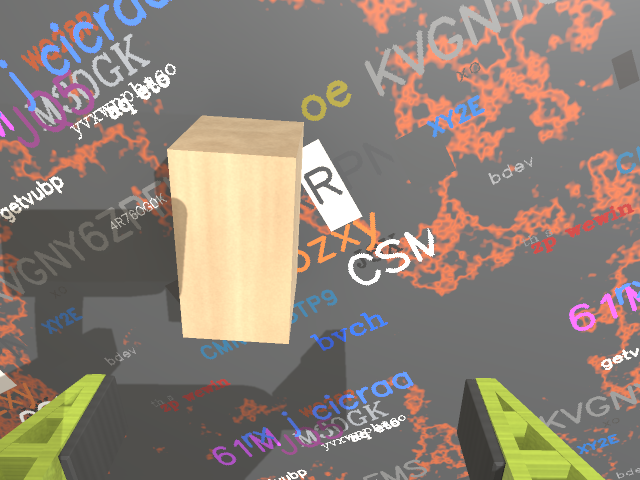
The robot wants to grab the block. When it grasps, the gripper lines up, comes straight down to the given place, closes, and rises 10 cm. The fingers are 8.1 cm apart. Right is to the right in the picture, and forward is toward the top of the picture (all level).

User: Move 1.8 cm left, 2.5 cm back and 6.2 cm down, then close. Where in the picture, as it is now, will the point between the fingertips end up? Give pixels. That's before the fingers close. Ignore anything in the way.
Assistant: [258, 327]

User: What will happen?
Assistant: The fingers miss it, and close on air.
